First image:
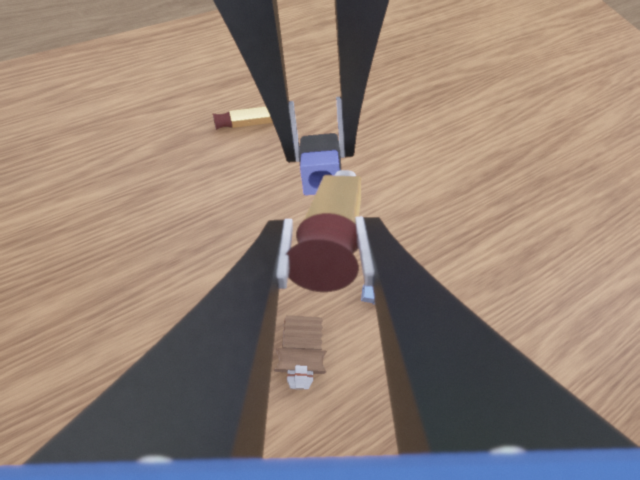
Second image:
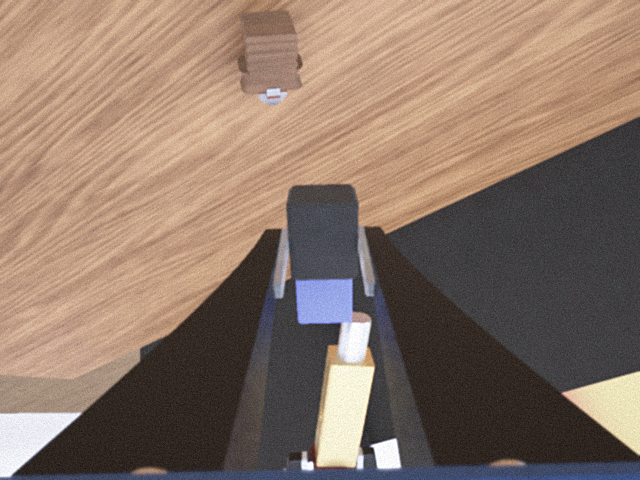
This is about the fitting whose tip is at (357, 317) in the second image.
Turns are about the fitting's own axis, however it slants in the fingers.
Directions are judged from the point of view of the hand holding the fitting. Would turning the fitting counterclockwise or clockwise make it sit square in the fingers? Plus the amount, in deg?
0°

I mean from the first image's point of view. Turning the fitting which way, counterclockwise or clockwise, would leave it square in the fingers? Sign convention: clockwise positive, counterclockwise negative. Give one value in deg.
0
